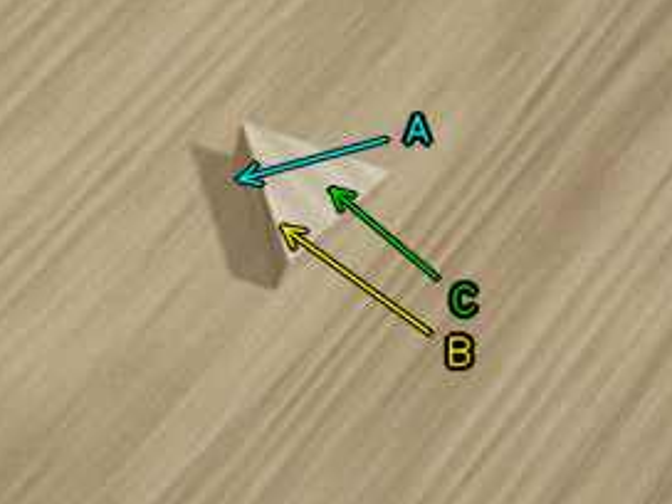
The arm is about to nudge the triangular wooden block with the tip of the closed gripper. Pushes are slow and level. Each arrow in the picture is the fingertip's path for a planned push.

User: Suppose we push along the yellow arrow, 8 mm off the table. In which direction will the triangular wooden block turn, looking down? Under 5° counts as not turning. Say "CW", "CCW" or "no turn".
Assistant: CW
